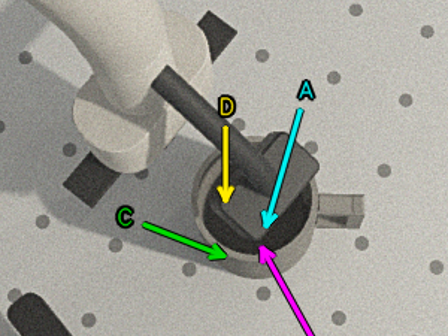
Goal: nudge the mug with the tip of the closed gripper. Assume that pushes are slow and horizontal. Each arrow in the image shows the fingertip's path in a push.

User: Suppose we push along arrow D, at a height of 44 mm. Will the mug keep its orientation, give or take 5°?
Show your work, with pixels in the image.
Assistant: The push goes from (225, 127) to (225, 200).
In the image, it goes mostly down.
The center of mass is at (266, 212).
The push's line passes left of the center of mass.
Pushing down, left of the center of mass, turns it counterclockwise.
Answer: No.
